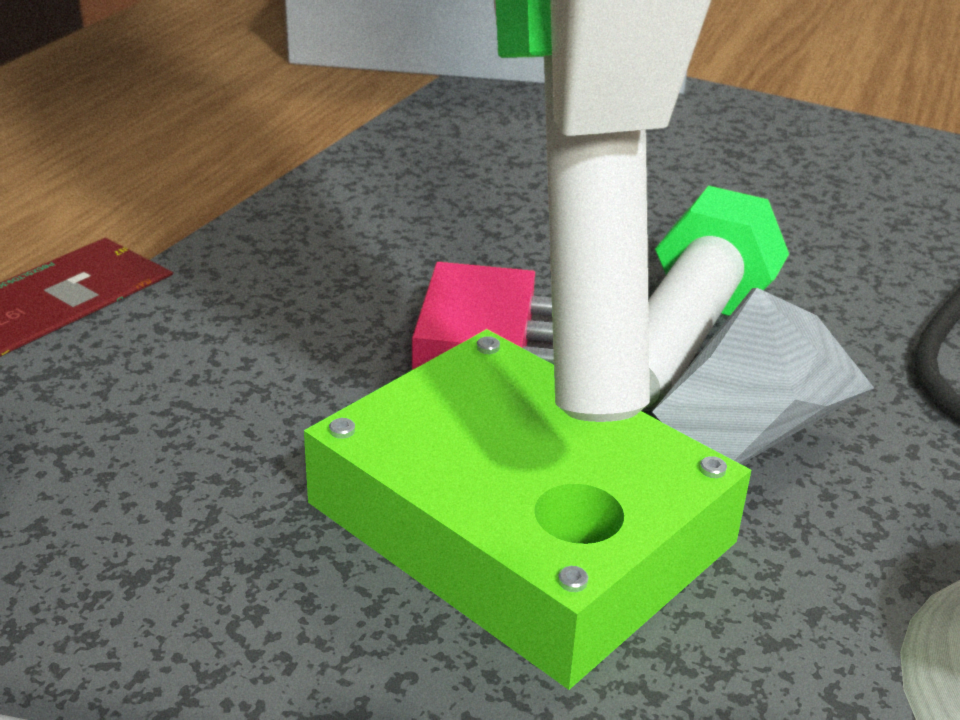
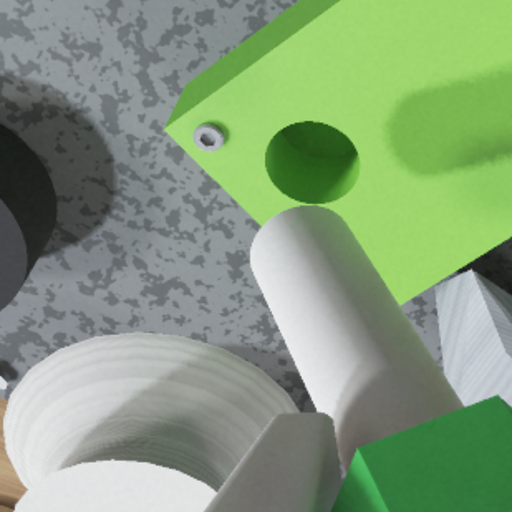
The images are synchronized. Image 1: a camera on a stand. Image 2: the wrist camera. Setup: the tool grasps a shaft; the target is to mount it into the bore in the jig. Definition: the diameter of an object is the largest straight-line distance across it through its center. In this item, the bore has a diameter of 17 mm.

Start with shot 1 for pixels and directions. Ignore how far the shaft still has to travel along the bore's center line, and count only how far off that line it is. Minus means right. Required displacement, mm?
2 mm
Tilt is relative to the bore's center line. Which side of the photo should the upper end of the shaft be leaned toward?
The right.
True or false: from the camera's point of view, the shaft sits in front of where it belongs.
False
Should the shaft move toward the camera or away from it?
toward
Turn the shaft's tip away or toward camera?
away
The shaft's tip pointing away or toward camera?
toward
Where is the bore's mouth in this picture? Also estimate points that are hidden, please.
(579, 512)
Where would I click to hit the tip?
(602, 411)
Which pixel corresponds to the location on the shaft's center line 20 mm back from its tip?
(599, 301)
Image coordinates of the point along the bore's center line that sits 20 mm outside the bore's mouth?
(588, 428)
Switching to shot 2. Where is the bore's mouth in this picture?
(312, 163)
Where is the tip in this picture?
(299, 245)
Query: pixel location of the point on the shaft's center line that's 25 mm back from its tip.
(346, 330)
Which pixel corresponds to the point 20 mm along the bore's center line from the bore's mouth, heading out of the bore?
(300, 221)
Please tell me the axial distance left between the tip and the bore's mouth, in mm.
24 mm
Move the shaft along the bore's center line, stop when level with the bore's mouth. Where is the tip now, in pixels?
(313, 175)
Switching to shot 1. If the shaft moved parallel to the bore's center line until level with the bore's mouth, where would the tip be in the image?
(591, 511)
